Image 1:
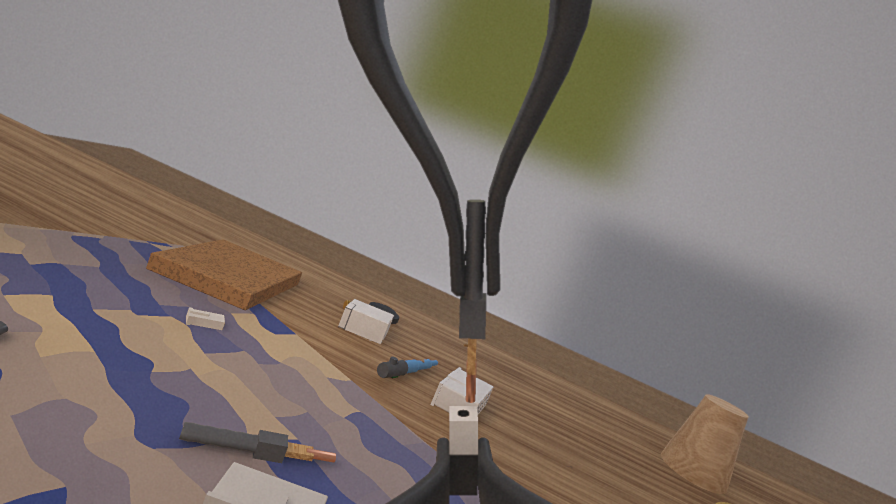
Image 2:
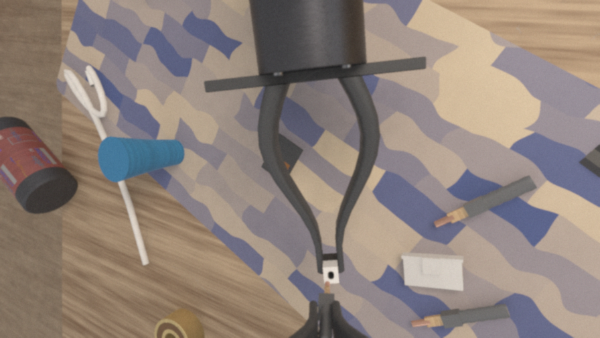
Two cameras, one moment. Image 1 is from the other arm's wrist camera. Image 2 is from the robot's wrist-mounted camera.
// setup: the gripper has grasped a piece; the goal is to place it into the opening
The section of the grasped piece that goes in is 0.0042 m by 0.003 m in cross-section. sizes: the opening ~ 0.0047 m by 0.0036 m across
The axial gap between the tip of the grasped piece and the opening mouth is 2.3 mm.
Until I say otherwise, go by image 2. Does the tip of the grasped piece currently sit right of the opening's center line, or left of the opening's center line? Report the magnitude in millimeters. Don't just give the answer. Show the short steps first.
Tip at (327, 284), opening at (330, 275)
Gap along the axis ≈ 2.3 mm
Pushed straight in, it lands at (327, 282)
Its miss has a component of 3.6 px left
Scale that way ≈ 1.79 px/mm
Offset = 3.6 / 1.79 = 2.0 mm
=> 2.0 mm left
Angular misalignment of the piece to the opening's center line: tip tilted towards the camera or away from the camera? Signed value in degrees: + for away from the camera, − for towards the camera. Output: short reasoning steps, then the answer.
If it were straight, the piece would be seen about 23° from end-on
It's seen about 22° from end-on
Its back end leans 23 - 22 = 1° towards the camera, so its tip points away from the camera
=> +1
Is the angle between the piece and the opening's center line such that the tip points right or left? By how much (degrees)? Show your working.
Tip at (327, 284)
50 mm back along its center line: (325, 331)
If it were straight, that would be at (328, 334)
The difference has a component of 2.4 px left
At about 2.42 px/mm, that's 2.4 / 2.42 = 1.0 mm
Its back end leans asin(1.0 / 50) = 1° that way, so its tip points right
=> 1 degree right
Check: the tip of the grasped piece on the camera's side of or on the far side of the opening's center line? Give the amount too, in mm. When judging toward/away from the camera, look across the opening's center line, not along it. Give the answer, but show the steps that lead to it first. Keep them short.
Image 2: tip at (327, 284), opening at (330, 275)
Image 1: tip at (470, 399), opening at (463, 413)
Let g be the gap along the axis, d the offset away from image 2's camera, and s the offset to the right in image 2
s ≈ -2.0 mm
In image 2 it looks 4.9 mm out along the axis: 0.37 g + 0.93 d + 0.01 s = 4.9
In image 1 it looks 4.0 mm out along the axis: 0.9 g + 0.45 d + 0.02 s = 4.0
Solving: g = 2.3 mm, d = 4.4 mm
=> 4.4 mm to the far side
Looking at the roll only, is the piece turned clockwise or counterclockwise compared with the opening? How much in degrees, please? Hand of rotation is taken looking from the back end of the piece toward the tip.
Hard to tell from this view: somewhere between 32 degrees clockwise and 1 degree counterclockwise. A closer look or another angle would help.
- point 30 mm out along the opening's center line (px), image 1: (463, 316)
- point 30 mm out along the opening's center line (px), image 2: (331, 299)
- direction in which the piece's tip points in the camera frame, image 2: [0.09, -0.07, 0.99]
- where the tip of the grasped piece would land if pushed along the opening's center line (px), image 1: (470, 406)
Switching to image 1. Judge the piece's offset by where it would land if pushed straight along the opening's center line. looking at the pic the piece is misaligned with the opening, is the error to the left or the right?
to the right
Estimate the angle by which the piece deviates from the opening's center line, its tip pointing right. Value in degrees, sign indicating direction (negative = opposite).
-1
